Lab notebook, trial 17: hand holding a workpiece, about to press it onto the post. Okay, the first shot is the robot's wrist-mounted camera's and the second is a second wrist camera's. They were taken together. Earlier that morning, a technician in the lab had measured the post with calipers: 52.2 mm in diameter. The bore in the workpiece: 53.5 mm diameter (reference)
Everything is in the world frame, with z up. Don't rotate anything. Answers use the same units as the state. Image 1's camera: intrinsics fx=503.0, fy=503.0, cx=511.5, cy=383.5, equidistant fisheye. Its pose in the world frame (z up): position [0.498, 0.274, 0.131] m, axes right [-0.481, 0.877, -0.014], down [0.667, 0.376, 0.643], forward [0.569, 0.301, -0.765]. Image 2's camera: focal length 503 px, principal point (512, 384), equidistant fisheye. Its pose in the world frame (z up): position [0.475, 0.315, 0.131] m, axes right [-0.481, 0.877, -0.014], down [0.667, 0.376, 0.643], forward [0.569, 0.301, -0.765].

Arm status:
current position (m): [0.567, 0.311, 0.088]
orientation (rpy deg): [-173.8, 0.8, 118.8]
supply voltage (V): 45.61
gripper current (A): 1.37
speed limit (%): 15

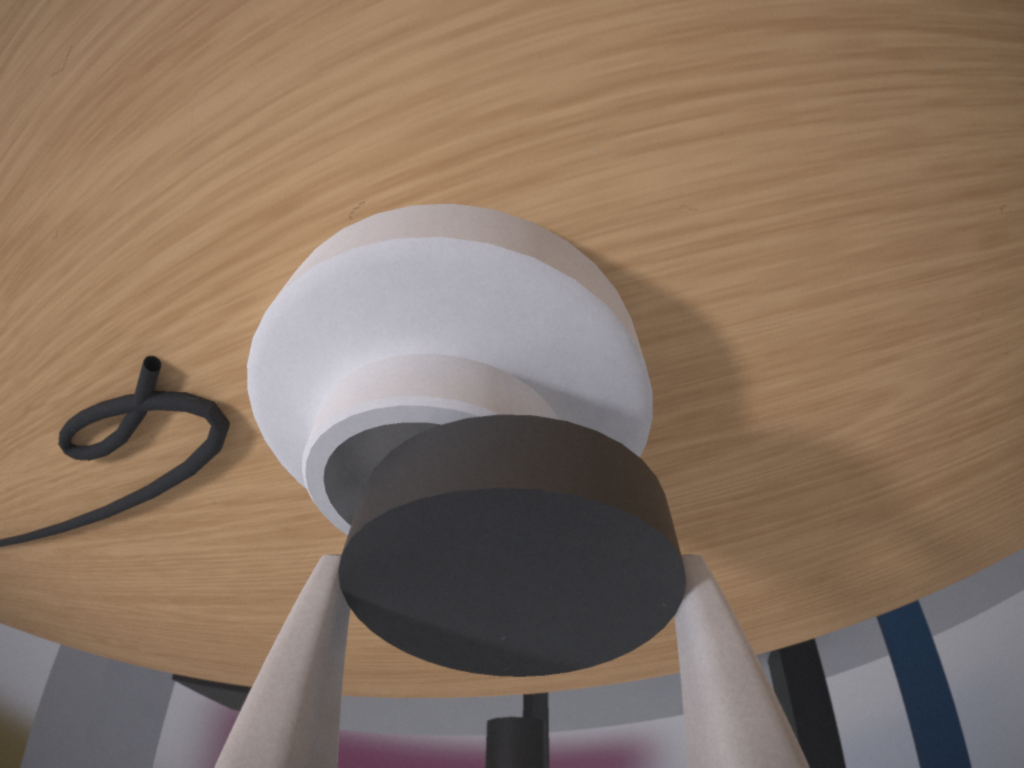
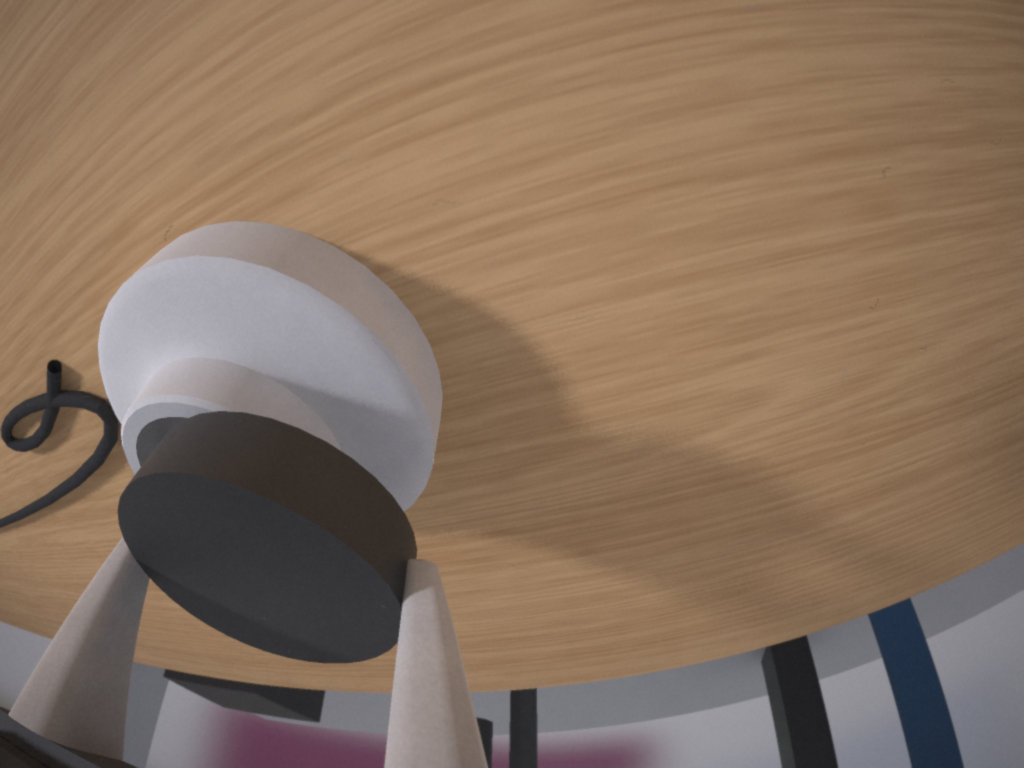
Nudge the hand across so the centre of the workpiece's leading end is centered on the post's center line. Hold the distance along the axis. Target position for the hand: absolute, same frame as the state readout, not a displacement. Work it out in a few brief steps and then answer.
Now at [0.567, 0.311, 0.088]
Move by [0.005, -0.015, 0.000]
x: 0.567 + 0.005 = 0.572
y: 0.311 - 0.015 = 0.296
z: 0.088 + 0.000 = 0.088
Answer: [0.572, 0.296, 0.088]
